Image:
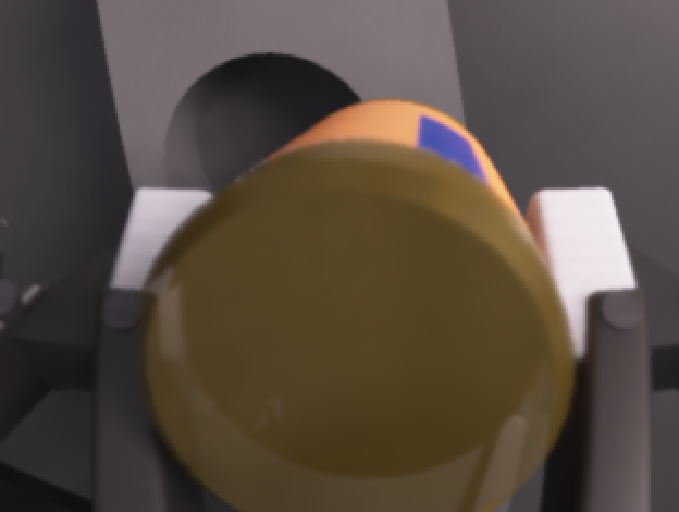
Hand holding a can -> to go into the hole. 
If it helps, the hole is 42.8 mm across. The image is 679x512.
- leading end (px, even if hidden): (390, 201)
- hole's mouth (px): (271, 165)
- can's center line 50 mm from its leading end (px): (366, 301)
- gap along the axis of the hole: 8.5 mm
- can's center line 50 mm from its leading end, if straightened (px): (392, 330)
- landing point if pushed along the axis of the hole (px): (390, 189)

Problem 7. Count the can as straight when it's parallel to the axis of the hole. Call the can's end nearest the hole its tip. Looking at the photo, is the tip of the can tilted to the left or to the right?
To the right.

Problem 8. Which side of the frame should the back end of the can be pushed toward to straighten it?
Right

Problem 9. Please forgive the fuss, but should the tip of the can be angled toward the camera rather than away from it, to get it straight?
Yes

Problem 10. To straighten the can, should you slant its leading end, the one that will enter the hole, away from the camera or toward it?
toward
